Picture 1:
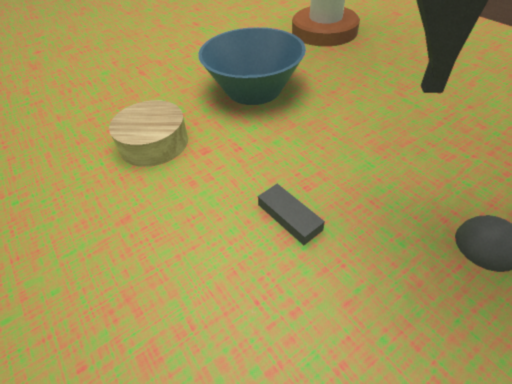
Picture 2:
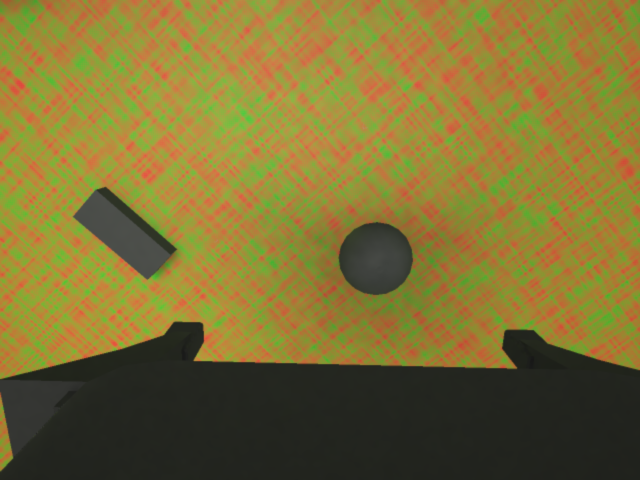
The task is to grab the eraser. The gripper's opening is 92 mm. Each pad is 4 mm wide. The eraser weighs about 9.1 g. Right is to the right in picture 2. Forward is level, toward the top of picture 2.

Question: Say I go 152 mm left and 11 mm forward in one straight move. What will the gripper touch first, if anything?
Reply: Nothing
